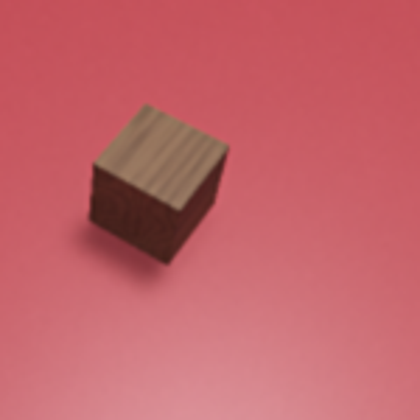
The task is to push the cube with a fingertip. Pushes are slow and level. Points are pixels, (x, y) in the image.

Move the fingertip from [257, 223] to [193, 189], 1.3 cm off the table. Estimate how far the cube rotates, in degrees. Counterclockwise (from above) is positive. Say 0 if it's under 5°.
31
